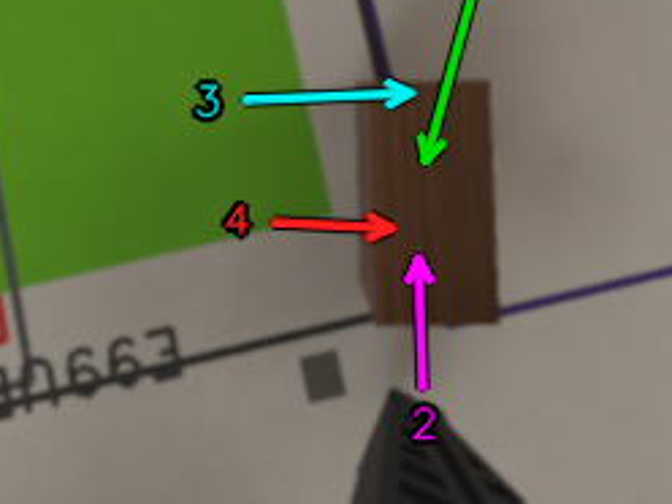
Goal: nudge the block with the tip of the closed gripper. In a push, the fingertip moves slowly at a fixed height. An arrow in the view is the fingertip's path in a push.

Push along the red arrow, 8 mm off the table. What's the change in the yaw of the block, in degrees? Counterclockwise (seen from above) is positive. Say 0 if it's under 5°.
38
